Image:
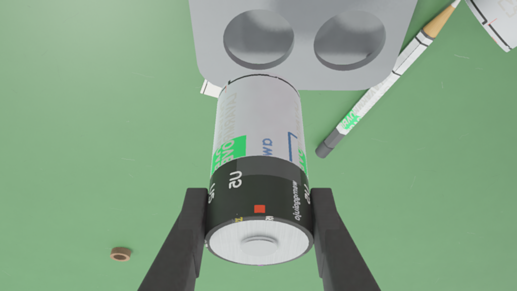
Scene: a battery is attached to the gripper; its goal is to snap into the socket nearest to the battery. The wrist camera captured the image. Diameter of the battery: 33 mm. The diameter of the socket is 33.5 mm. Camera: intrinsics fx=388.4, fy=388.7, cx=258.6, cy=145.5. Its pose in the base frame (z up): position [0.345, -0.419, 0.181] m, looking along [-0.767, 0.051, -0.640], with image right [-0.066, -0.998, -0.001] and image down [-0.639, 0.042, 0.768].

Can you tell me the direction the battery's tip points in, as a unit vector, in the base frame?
[0.00, 0.00, -1.00]

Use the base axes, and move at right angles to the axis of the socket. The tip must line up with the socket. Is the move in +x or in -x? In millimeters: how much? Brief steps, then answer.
Move right ≈ -0.2 mm, along [-0.07, -1.00, 0.00]
Move away from the camera ≈ -0.1 mm, along [-1.00, 0.07, 0.00]
x: -0.2 × -0.07 + -0.1 × -1.0 = 0.1 mm
Final answer: 0.1 mm +x

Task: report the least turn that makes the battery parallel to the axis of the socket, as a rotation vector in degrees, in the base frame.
[0, 0, 0]

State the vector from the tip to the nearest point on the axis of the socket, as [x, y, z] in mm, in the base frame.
[0.1, 0.2, 0.0]

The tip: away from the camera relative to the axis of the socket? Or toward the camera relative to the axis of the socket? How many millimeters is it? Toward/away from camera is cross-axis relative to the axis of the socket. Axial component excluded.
0.1 mm away
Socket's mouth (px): [258, 41]
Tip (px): [259, 102]
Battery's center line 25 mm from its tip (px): [259, 151]
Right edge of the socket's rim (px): [294, 41]
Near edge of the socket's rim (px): [258, 9]
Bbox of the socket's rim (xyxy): [223, 9, 294, 69]
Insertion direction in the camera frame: [0.00, -0.77, 0.64]
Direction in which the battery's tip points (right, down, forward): [0.00, -0.77, 0.64]
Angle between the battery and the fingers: 18 deg
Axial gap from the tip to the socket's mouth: 40.9 mm
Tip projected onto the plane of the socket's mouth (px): [259, 41]
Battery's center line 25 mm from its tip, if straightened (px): [259, 151]
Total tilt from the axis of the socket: 0 deg
